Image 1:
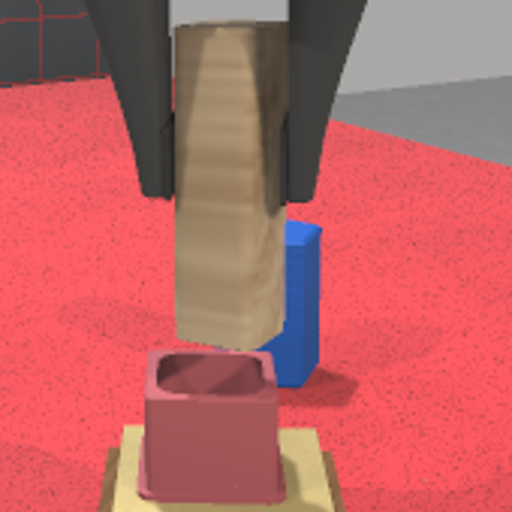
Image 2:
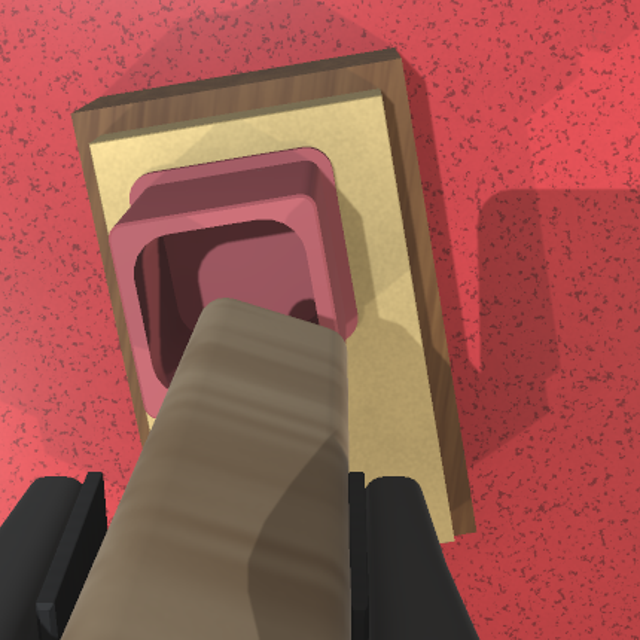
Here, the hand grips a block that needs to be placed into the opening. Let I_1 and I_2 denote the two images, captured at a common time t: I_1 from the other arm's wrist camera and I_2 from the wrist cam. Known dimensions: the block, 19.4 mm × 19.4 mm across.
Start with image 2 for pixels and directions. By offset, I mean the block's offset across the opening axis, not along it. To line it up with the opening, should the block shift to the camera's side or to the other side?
the camera's side
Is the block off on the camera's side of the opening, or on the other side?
the other side
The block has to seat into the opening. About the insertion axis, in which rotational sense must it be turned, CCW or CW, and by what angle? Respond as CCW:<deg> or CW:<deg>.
CCW:27
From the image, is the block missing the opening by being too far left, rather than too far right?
No
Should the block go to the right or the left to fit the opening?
It should go to the left.
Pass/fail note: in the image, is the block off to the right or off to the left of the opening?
Off to the right
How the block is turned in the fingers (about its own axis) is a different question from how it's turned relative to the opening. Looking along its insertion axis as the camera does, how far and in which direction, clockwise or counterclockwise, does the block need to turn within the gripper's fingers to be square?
It needs to turn 18° counterclockwise in the fingers.
